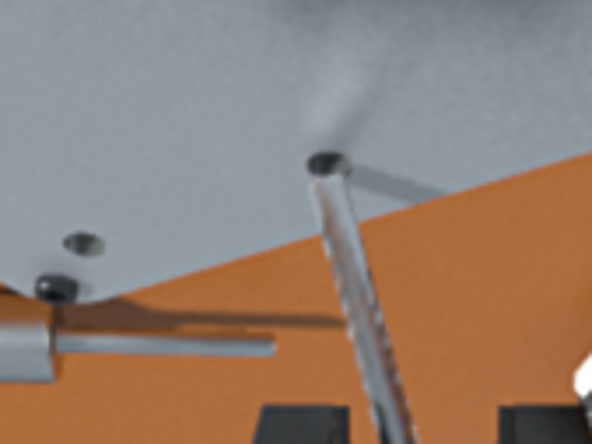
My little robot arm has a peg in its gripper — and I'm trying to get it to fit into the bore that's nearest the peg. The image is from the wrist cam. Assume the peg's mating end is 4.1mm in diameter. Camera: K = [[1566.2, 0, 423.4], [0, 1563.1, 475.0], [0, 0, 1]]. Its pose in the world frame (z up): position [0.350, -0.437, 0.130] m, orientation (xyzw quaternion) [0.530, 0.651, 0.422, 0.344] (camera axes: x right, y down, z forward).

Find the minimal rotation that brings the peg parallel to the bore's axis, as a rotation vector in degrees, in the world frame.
[18, -9, 0]

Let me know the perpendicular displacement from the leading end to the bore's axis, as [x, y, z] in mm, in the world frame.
[-0.2, 0.4, 0.0]

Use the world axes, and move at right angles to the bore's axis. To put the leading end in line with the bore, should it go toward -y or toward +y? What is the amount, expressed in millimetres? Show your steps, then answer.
Move to the right ≈ 0.4 mm, along [-0.13, 0.99, 0.00]
Move away from the viewer ≈ -0.2 mm, along [0.99, 0.13, 0.00]
y: 0.4 × 0.99 + -0.2 × 0.13 = 0.4 mm
Final answer: +y, 0.4 mm

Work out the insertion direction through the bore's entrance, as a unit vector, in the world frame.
[0.00, 0.00, -1.00]

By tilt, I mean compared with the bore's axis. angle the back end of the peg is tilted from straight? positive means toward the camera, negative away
-12°

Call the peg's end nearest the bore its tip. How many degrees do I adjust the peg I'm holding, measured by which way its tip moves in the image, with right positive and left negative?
16°

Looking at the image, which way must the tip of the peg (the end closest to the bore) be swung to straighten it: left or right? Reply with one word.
right

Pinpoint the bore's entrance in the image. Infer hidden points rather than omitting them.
[330, 166]

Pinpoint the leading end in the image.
[326, 180]

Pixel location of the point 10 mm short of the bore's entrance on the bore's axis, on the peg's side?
[327, 243]

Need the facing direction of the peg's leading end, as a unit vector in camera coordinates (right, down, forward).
[-0.26, -0.95, 0.19]

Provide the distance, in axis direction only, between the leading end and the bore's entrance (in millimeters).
1.8 mm

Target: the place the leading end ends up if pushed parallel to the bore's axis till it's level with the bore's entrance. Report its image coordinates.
[326, 166]
